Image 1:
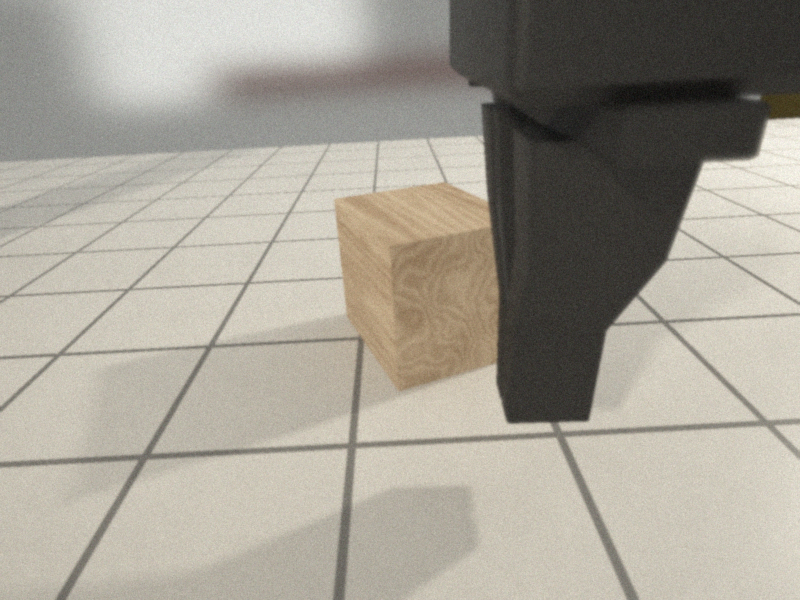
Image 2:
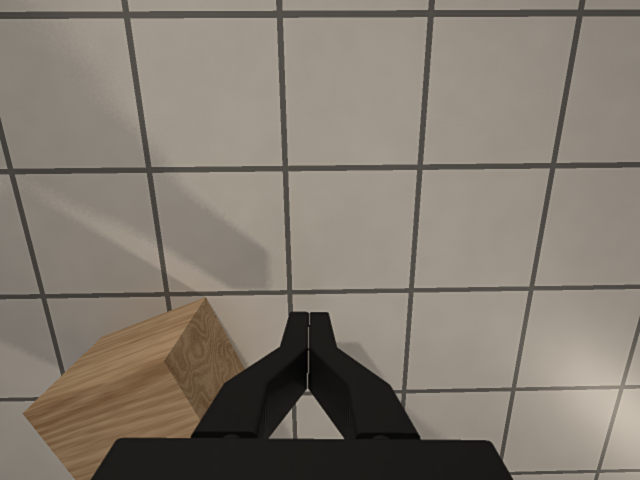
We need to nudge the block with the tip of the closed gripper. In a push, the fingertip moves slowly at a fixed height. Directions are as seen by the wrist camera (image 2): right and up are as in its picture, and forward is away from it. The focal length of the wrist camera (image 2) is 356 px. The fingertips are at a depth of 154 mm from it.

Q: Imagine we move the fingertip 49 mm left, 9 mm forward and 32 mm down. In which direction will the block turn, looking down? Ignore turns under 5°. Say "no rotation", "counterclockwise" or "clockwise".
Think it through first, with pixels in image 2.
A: The push goes from (308, 331) to (203, 397).
In image 2, it goes mostly left.
The center of mass is at (154, 389). Projected to the push's height, it's at (159, 381).
The push's line passes below the center of mass.
Pushing left, below the center of mass, turns it clockwise.
Answer: clockwise
